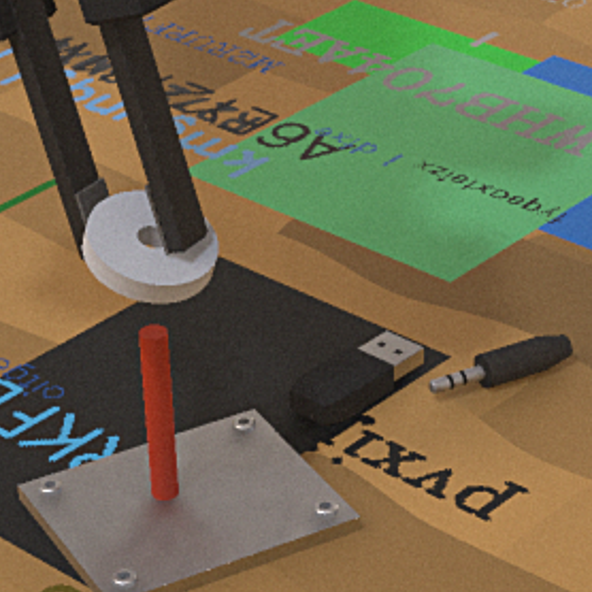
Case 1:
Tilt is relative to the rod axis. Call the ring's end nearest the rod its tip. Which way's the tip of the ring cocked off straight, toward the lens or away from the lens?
Away
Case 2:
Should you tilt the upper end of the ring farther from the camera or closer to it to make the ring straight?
farther
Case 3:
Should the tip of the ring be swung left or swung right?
It should be swung right.
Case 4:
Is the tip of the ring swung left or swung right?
It's swung left.
